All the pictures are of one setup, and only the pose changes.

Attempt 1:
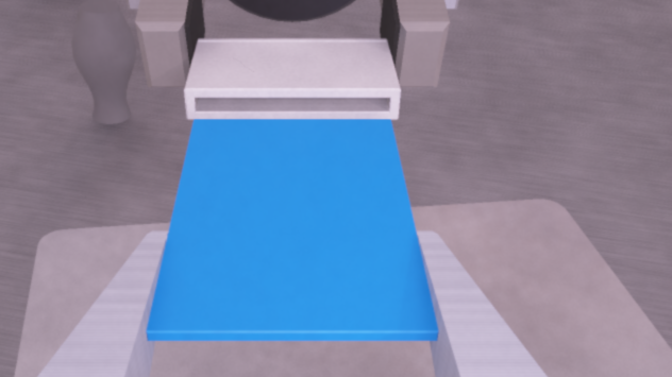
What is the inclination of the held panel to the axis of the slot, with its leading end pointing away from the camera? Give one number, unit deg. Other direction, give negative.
0

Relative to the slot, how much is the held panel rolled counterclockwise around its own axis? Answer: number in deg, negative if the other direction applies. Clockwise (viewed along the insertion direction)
0

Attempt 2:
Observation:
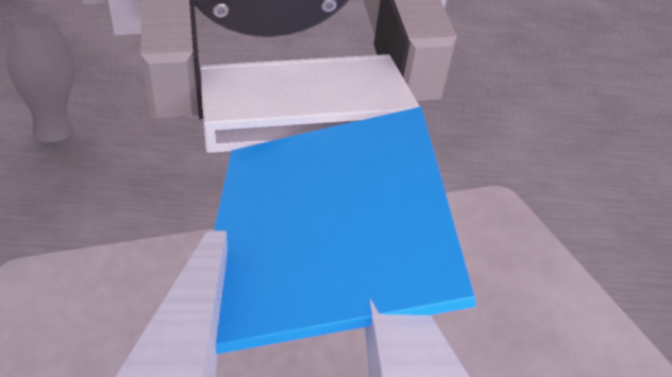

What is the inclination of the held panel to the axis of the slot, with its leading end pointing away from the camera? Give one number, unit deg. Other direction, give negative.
+7

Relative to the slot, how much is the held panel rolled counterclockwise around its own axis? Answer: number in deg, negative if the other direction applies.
+15

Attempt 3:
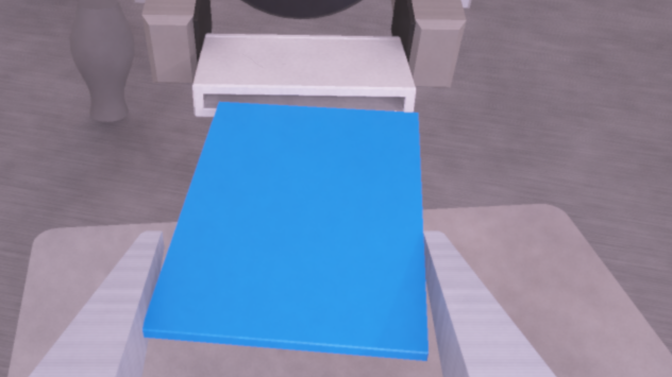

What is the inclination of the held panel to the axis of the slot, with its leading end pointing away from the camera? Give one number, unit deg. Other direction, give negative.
-5

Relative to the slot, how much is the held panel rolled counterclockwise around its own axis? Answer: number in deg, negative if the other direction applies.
+1

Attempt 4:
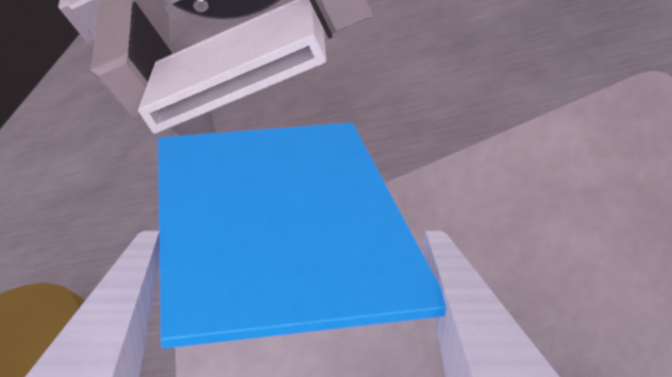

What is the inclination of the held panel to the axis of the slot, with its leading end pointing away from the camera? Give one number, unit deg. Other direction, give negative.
+5

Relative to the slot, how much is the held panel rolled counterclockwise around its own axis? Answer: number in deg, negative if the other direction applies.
-25

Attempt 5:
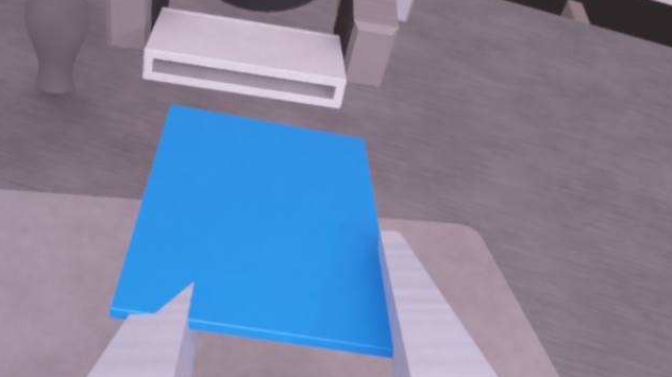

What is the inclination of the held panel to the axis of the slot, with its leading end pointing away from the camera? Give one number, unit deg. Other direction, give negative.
0

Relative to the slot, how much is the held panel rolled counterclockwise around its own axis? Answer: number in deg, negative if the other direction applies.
-2

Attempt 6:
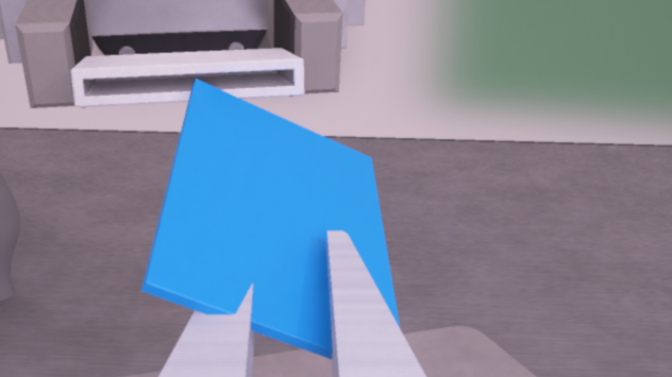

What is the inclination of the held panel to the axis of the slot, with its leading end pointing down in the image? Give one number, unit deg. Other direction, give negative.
-19

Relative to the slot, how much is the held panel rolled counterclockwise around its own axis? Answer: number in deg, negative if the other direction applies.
-27

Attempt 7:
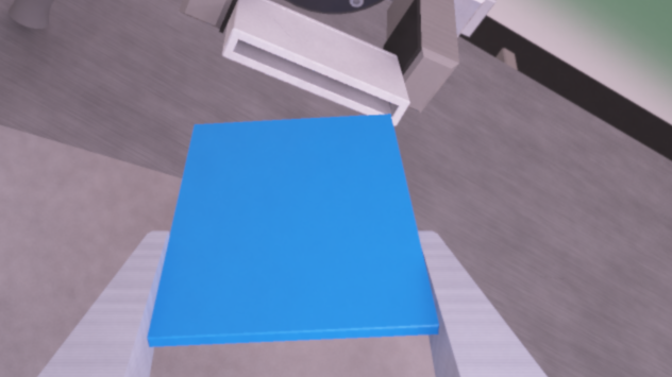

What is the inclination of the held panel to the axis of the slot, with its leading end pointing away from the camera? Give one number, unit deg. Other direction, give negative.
0

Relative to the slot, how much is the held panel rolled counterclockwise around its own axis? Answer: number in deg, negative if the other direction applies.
+28

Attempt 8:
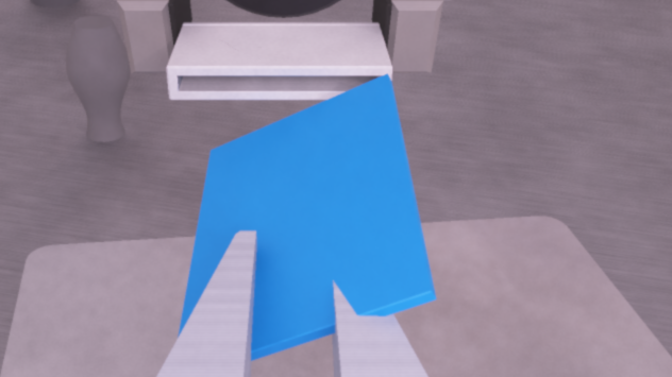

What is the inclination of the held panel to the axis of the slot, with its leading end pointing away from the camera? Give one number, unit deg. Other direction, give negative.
-5

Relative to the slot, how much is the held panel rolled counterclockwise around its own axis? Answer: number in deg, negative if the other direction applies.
+27
